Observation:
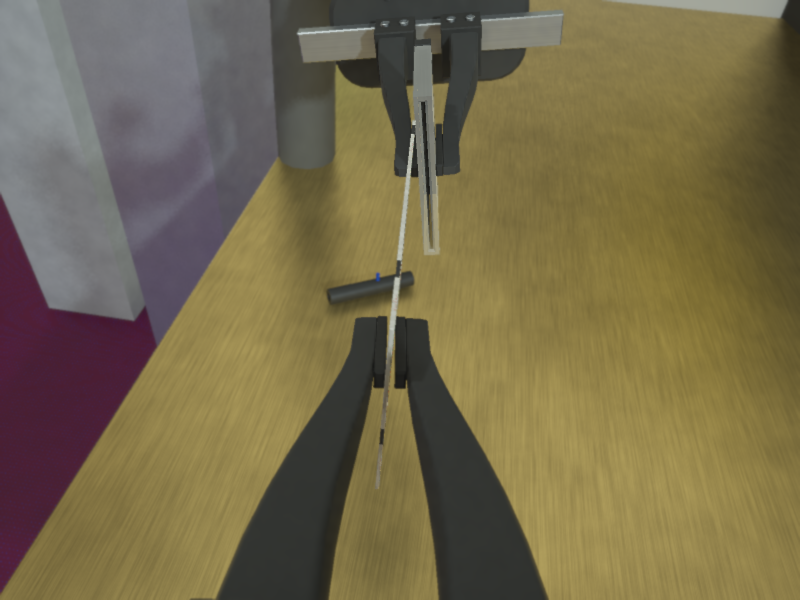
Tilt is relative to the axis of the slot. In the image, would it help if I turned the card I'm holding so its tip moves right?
No

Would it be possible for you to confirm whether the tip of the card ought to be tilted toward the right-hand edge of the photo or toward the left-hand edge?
It ought to be tilted toward the left-hand edge.

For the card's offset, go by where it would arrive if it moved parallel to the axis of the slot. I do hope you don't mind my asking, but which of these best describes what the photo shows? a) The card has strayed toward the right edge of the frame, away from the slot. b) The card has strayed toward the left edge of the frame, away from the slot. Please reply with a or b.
b

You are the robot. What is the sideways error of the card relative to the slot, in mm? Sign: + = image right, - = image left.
-6.6 mm

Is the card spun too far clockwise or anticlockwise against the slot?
clockwise

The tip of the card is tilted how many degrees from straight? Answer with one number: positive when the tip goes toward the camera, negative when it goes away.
-3°

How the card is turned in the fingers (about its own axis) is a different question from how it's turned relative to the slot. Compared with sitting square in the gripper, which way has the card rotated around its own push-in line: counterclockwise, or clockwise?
It has rotated clockwise, by 3 degrees.

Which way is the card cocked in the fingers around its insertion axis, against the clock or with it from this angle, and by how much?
With the clock, 3°

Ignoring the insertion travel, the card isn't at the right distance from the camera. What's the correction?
Bring it closer to the camera.

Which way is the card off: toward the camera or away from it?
Away from the camera, 3.4 mm.
